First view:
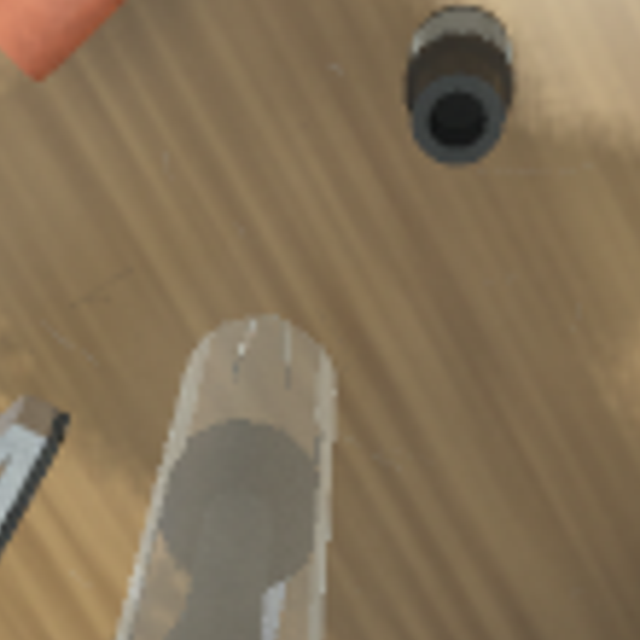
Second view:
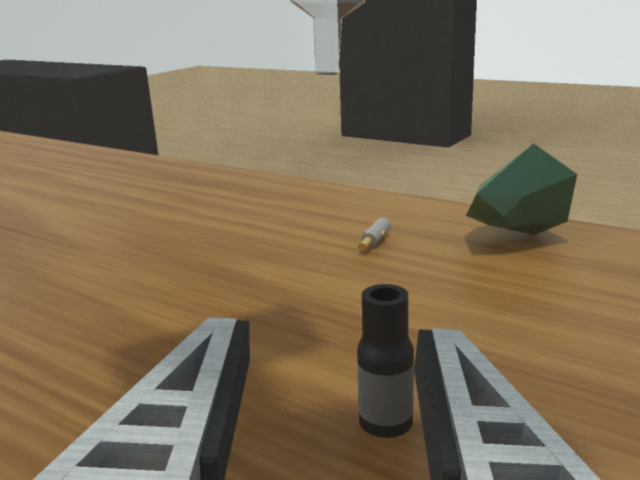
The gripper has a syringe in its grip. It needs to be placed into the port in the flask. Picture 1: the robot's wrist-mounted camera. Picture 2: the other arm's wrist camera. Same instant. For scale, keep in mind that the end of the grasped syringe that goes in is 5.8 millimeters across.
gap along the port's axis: 59 mm
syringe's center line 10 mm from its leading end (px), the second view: (327, 22)
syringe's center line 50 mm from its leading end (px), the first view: (230, 575)
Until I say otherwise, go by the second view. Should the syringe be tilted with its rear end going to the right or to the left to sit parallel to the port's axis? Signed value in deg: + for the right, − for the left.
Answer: -3
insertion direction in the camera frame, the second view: [0.04, 0.92, 0.38]
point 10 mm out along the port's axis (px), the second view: (384, 258)
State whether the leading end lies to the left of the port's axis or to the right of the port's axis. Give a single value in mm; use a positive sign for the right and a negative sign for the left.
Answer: -12
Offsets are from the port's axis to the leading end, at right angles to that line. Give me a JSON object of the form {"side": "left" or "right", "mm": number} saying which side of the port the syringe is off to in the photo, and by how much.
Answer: {"side": "left", "mm": 12}
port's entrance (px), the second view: (384, 294)
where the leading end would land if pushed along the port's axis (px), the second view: (336, 325)
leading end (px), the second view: (326, 73)
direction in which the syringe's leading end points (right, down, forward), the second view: [-0.01, 0.93, 0.37]
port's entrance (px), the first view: (457, 120)
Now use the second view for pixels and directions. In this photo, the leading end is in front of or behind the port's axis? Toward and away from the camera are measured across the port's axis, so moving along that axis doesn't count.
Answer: in front
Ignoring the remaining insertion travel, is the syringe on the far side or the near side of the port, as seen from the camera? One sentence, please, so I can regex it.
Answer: It is on the near side.
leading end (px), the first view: (268, 334)
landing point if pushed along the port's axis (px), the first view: (316, 177)
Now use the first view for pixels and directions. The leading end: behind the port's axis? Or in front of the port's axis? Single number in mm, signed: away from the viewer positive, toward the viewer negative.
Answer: 11
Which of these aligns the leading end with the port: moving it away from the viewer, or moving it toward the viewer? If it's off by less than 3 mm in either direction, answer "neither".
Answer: toward
